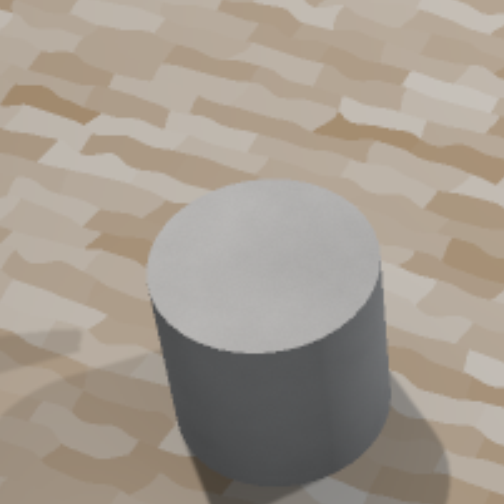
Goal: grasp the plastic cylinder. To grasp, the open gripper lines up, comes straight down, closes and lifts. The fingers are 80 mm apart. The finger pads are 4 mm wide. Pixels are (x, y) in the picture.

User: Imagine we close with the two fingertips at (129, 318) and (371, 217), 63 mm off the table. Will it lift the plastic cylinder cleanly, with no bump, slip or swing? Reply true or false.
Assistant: true
